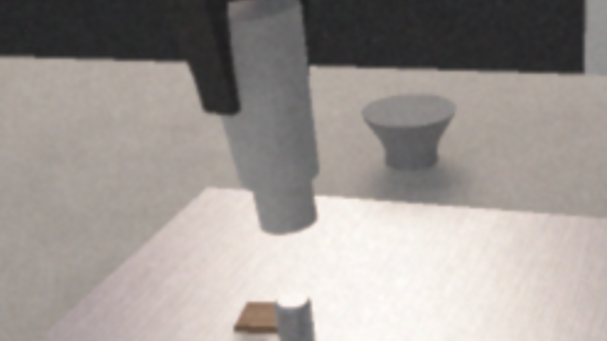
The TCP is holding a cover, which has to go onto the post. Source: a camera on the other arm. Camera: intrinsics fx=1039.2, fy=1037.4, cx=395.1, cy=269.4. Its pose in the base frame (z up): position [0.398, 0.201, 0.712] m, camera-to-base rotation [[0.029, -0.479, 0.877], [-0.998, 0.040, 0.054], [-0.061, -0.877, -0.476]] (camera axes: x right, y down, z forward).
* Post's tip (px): (292, 299)
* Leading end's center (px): (289, 222)
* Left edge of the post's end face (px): (277, 301)
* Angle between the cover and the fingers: 1 degree
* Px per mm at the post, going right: 3.5
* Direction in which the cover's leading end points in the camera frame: [0.14, 0.89, 0.44]
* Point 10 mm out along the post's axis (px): (288, 268)
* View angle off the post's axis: 60 degrees

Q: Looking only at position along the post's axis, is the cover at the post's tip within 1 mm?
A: No
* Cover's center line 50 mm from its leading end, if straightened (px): (268, 47)
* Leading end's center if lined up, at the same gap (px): (283, 231)
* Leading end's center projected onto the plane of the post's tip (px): (297, 290)

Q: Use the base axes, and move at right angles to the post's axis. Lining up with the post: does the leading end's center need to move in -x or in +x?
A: -x

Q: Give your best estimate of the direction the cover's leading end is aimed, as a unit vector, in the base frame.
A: [-0.03, -0.08, -1.00]

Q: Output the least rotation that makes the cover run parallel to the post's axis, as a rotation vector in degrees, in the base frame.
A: [4, -2, 0]

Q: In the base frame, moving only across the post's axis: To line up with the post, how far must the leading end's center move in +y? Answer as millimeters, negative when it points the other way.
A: +0.9

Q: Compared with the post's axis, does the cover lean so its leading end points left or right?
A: Right

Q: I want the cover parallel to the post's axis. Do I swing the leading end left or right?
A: Left

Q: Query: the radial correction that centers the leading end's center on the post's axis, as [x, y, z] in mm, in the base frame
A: [-5.2, 0.9, 0.0]

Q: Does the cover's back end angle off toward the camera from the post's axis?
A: No

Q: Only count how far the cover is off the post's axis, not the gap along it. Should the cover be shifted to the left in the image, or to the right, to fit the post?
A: It should be shifted to the left.

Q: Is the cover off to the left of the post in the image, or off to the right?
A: It's off to the right.

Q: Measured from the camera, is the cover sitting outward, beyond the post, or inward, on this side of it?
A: Outward

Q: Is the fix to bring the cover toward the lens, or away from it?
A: Toward the lens, 5.0 mm.
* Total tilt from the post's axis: 5 degrees
